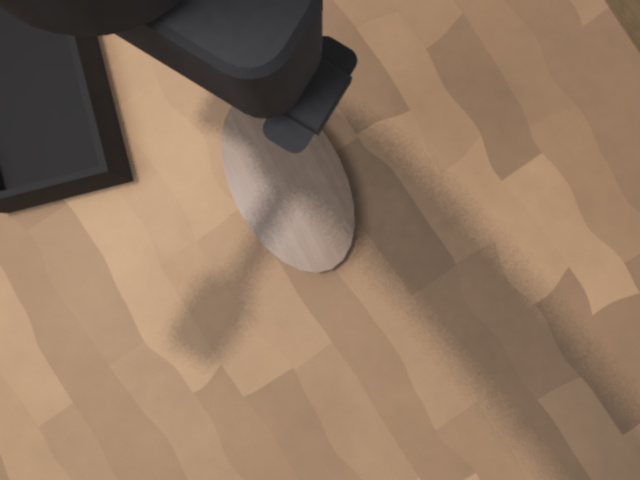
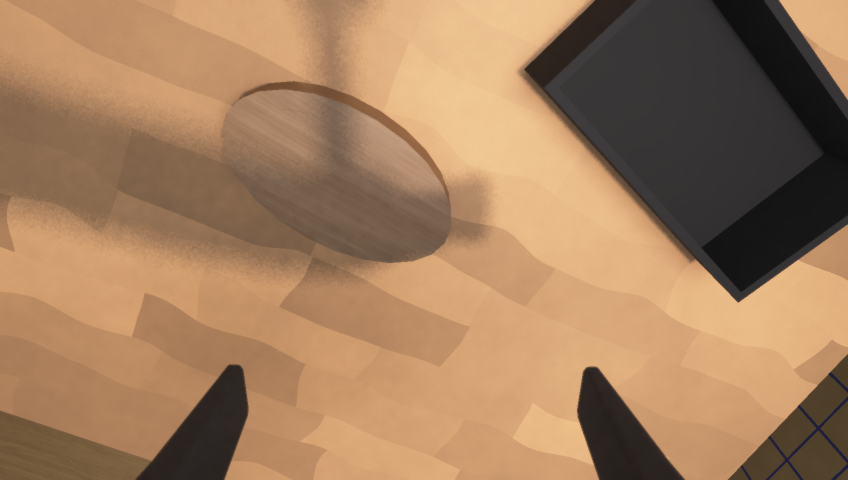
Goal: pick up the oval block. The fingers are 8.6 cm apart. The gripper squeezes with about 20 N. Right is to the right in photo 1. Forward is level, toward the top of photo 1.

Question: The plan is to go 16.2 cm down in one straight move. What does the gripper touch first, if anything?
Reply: The oval block
